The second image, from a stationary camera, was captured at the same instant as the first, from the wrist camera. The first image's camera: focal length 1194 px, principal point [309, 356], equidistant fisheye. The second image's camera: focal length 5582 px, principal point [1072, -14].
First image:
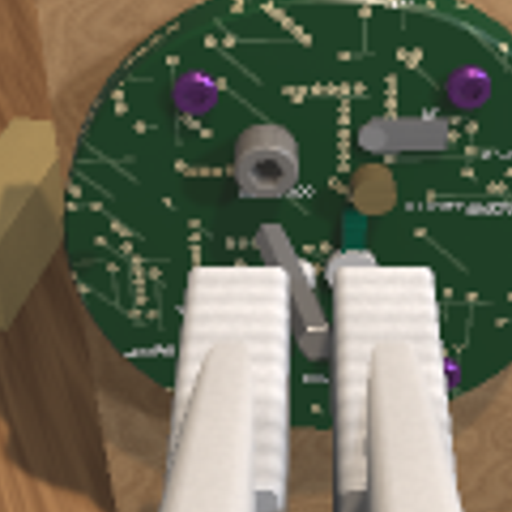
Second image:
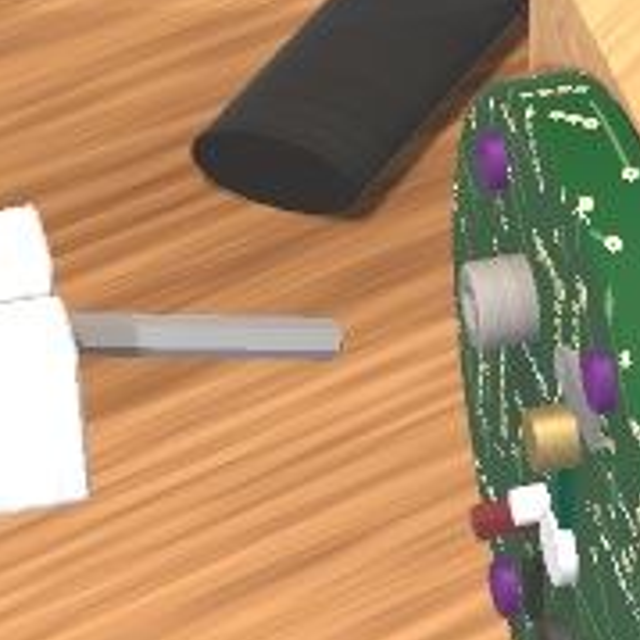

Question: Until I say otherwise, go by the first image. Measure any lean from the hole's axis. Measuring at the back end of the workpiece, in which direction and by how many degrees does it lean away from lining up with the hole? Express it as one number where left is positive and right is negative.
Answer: -7°

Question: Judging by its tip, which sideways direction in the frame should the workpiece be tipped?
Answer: Right

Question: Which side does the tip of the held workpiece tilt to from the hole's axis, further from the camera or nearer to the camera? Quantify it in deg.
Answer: Further, 19°

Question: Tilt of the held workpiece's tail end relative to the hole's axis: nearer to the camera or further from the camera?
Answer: Nearer

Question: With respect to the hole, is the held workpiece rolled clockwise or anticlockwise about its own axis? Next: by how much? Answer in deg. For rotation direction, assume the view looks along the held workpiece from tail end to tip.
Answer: Hard to tell from this view: somewhere between 5° clockwise and 27° anticlockwise. A closer look or another angle would help.
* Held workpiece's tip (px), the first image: [270, 236]
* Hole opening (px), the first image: [266, 174]
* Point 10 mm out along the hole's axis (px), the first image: [267, 216]
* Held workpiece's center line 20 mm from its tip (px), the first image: [293, 288]
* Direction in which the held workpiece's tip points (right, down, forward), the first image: [-0.16, -0.39, 0.91]
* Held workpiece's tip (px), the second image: [334, 339]
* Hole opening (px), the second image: [469, 308]
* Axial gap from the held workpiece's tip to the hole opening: 13.6 mm
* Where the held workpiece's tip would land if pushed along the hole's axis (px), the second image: [470, 314]
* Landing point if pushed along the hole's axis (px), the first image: [268, 177]

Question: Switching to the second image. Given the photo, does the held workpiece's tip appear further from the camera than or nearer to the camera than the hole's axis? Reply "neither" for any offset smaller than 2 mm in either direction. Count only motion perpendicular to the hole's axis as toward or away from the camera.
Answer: neither

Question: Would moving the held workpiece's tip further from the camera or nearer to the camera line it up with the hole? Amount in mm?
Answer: Nearer, 0.1 mm
